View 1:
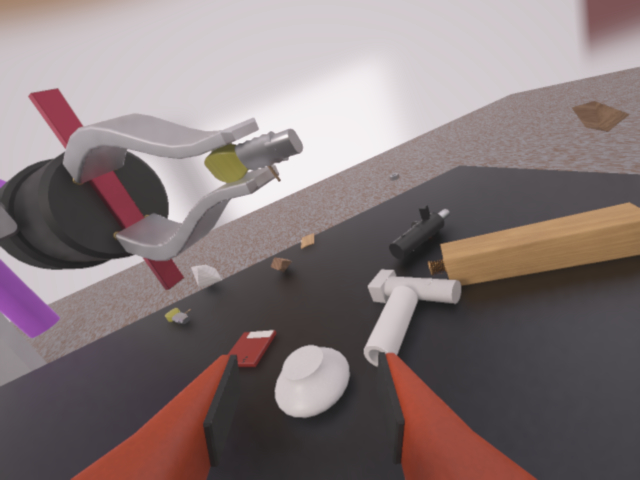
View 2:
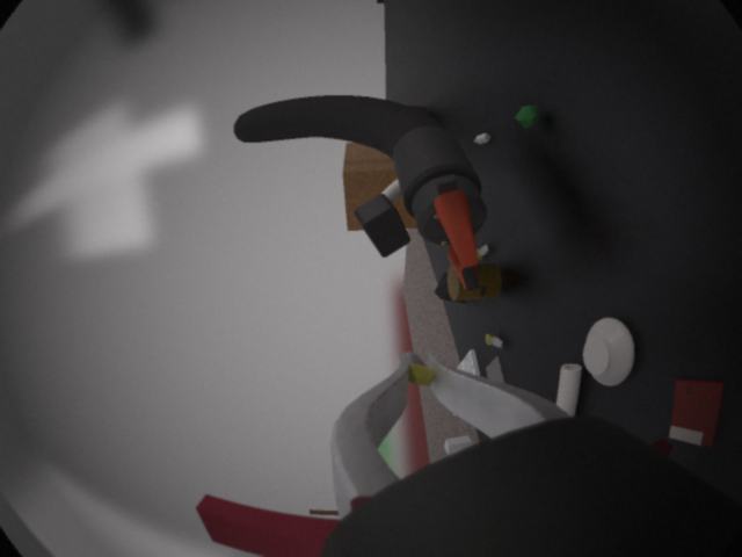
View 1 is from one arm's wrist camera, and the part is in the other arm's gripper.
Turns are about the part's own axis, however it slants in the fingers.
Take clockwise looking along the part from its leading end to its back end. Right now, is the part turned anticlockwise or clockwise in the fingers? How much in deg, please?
16° anticlockwise
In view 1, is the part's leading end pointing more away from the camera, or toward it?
toward
